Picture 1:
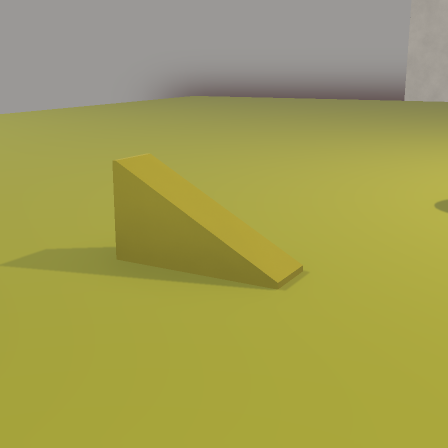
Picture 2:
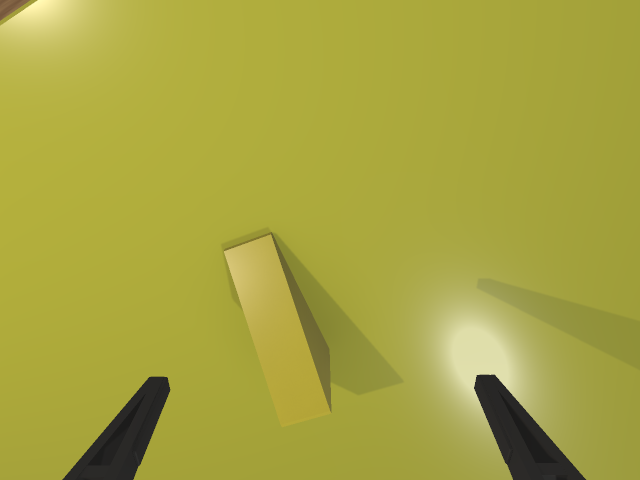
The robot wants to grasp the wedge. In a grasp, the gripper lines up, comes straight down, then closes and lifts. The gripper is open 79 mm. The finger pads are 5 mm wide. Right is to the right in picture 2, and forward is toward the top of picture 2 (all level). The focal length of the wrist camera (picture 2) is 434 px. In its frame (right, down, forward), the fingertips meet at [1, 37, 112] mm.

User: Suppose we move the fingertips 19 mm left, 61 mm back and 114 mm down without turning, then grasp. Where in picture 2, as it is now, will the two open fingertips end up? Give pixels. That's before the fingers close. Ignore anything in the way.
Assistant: [216, 312] and [358, 311]

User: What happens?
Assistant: It's held firmly, and lifts cleanly.

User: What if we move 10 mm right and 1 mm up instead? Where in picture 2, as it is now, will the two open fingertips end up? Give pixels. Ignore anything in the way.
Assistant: [205, 385] and [513, 384]
